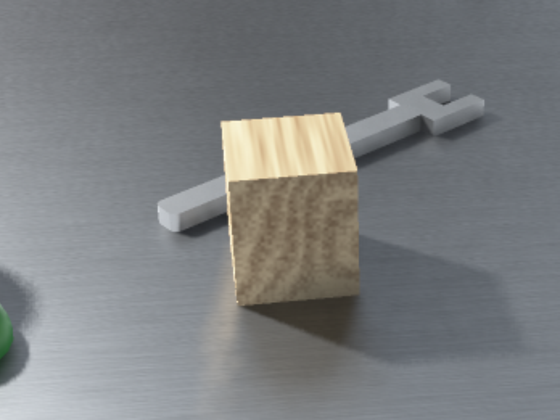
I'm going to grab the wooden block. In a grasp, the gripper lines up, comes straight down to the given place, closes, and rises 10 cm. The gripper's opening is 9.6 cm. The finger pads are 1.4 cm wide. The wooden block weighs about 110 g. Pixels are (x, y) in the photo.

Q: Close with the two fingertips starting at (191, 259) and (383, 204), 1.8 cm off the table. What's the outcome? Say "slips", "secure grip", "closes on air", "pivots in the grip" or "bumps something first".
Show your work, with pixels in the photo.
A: Way in: clear.
The fingers overlap it by 4.4 cm from their tips.
Width at the pads: 6.4 cm
Once gripped, the pads press on it about 15° from head-on.
Weight: about 110 g
Center of mass: (289, 207), 0.1 cm horizontally from the middle of where it's gripped
The pads can hold that.
Answer: secure grip
